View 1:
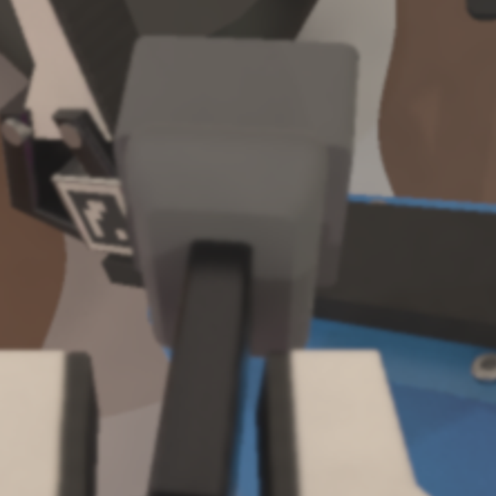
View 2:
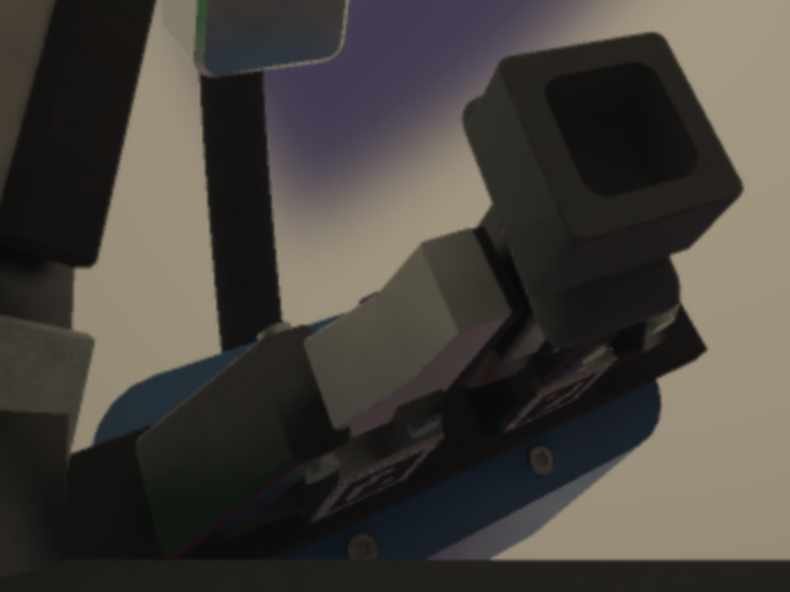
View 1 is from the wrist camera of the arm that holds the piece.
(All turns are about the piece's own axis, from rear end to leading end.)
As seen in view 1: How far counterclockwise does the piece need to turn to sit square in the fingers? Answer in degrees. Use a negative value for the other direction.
-4
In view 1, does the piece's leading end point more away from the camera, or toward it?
Away
